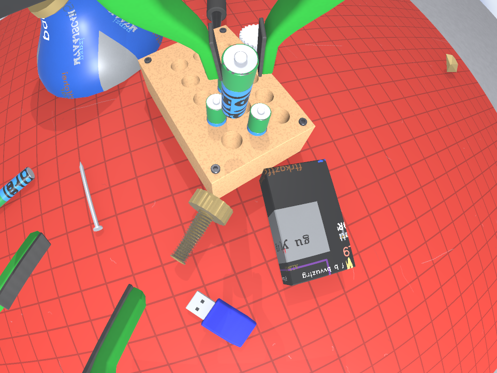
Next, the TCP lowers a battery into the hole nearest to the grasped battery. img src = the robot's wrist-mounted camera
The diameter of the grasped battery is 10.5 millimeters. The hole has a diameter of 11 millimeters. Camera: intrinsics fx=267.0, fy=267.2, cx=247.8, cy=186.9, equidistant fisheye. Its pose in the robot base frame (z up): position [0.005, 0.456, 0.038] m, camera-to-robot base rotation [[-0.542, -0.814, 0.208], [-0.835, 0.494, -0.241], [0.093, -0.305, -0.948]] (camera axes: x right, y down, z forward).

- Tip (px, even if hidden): (233, 107)
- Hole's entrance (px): (231, 140)
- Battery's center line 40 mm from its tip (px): (239, 64)
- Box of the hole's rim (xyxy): [221, 130, 242, 149]
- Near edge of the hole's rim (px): (231, 149)
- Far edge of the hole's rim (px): (232, 130)
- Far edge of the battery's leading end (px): (234, 96)
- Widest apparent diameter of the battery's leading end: 23 px
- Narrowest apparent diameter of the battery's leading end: 22 px
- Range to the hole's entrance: 13.9 cm
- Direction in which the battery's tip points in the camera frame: [-0.09, 0.02, 1.00]
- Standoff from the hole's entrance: 27.1 mm
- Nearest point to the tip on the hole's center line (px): (234, 110)
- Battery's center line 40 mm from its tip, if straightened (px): (240, 36)
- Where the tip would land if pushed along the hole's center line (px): (231, 137)
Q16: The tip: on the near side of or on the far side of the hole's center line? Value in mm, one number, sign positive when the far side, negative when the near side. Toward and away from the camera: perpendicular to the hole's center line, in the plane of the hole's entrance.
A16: 1.8
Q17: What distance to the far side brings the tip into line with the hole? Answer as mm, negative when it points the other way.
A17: -1.8
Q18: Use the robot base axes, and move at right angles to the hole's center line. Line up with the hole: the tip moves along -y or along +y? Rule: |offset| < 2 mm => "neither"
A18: neither
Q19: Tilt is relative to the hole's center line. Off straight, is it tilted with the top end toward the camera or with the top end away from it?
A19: Top toward
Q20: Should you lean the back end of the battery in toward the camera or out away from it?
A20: away
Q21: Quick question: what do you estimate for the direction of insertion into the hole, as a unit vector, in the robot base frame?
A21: [0.00, 0.00, -1.00]
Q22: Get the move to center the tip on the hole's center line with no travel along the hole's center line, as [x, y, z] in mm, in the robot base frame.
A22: [-1.7, 0.7, 0.0]
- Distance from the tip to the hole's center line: 1.8 mm
